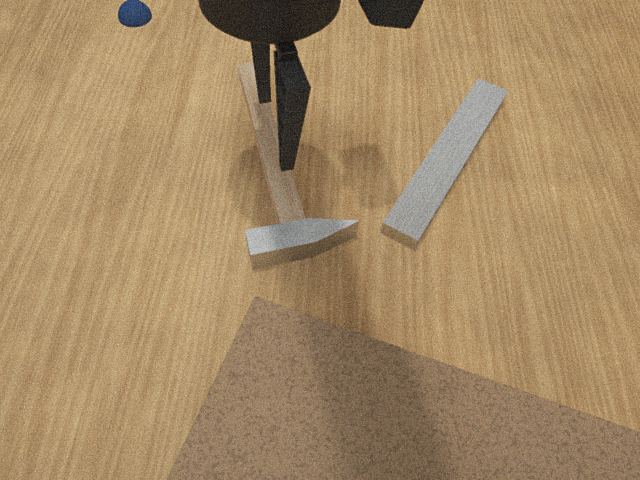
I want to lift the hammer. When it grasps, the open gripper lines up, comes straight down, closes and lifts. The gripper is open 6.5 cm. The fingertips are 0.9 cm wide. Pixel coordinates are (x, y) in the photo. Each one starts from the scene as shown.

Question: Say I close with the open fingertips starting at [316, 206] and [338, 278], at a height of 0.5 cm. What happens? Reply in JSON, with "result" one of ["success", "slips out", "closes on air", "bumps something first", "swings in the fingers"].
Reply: {"result": "success"}

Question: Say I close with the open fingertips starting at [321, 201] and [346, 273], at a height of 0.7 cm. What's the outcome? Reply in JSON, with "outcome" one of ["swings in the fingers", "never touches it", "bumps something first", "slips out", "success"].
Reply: {"outcome": "success"}

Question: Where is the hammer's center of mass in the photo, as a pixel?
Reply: [290, 227]

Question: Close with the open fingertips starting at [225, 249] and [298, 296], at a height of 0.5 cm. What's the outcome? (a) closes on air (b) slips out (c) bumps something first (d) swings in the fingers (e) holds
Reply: b

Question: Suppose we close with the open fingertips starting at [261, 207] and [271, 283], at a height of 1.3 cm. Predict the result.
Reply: It's held firmly, and lifts cleanly.

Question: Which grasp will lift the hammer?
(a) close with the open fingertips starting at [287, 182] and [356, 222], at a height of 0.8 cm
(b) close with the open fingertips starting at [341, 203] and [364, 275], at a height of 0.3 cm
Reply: (b)

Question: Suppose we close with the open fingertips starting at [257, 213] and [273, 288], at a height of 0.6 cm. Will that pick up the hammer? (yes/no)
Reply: yes
